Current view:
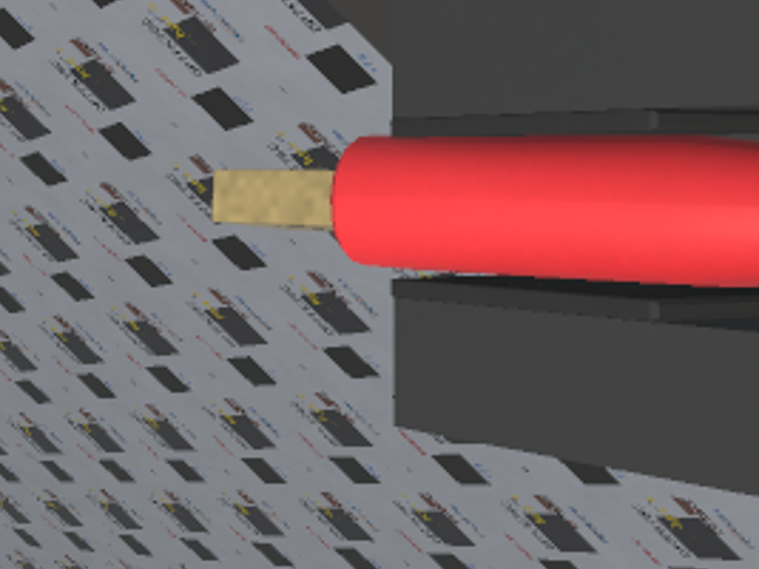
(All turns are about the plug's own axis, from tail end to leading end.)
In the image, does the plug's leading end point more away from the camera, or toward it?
Away

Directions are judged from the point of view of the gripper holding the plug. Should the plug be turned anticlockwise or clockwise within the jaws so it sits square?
Anticlockwise

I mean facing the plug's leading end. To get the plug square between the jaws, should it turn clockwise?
Yes
